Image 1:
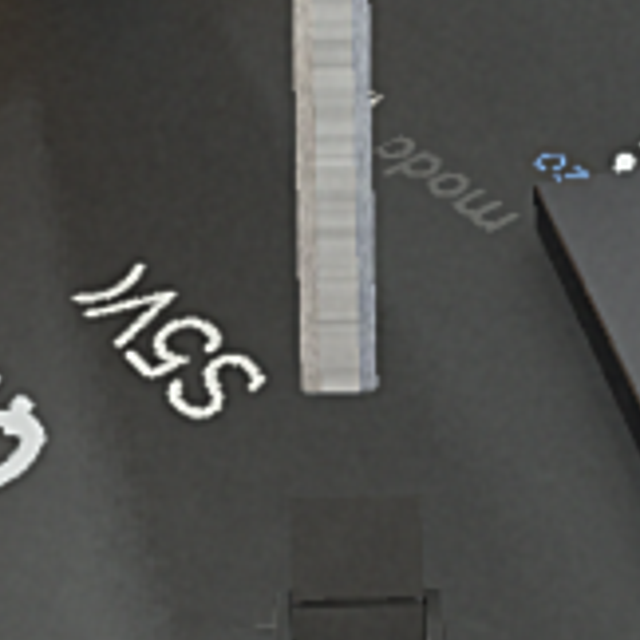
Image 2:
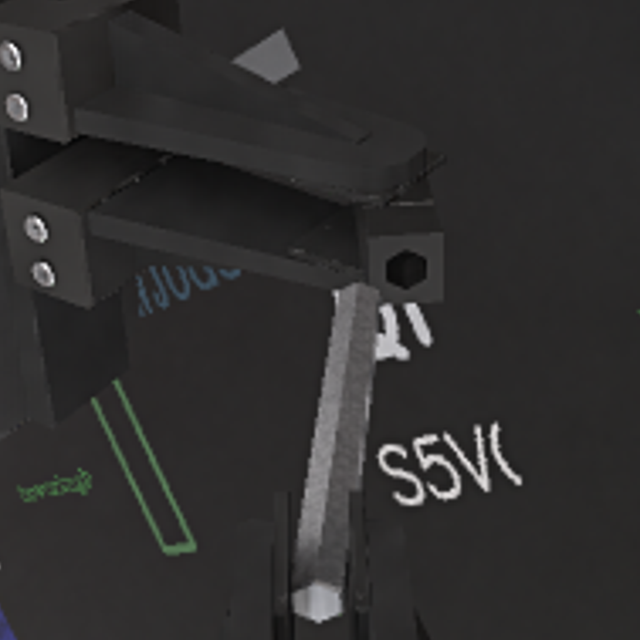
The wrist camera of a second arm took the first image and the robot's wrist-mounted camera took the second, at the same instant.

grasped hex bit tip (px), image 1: [339, 393]
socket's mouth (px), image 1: [354, 498]
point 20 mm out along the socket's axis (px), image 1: [347, 247]
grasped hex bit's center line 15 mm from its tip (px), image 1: [334, 193]
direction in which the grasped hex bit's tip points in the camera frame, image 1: [0.02, 0.99, 0.10]
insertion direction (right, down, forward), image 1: [0.03, 1.00, -0.06]
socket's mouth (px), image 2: [406, 269]
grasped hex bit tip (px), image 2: [360, 299]
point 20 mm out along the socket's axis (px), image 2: [426, 359]
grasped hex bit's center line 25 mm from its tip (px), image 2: [341, 427]
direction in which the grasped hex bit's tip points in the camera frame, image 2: [0.09, -0.58, 0.81]
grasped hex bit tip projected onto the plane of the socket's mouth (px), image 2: [354, 266]
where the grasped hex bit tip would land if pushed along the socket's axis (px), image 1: [342, 496]
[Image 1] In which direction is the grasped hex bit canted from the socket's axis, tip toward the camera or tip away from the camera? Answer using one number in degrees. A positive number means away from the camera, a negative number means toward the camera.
+9
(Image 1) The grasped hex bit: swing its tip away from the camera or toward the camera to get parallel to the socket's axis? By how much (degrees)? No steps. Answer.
toward, 9 deg
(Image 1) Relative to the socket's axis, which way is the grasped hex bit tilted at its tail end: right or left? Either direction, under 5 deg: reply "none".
none
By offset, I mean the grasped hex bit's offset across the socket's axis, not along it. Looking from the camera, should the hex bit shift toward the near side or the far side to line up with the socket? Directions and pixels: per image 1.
Far side
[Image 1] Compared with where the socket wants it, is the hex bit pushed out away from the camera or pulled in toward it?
Pulled in
